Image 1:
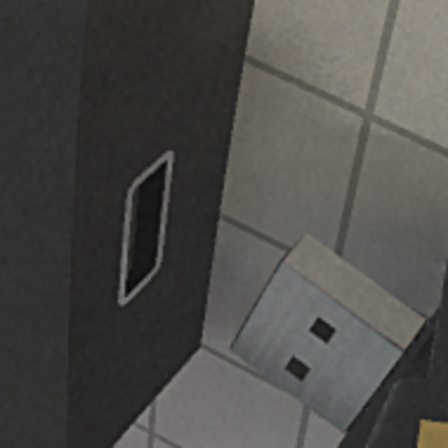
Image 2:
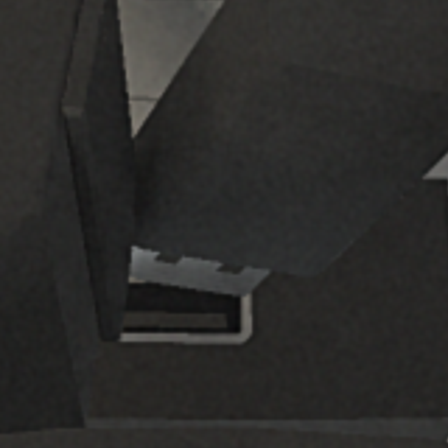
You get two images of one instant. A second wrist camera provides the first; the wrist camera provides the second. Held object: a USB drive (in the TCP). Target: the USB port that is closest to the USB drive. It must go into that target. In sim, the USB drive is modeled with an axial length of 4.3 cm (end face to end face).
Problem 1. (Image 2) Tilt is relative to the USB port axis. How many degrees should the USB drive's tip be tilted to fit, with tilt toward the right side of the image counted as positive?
13°
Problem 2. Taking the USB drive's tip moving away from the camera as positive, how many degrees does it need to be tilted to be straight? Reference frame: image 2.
3°
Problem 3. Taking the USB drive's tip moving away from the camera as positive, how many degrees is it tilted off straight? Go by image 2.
-3°
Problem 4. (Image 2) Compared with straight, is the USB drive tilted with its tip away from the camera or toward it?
It's tilted with its tip toward the camera.
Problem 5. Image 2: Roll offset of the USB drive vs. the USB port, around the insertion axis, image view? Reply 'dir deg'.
cw 3
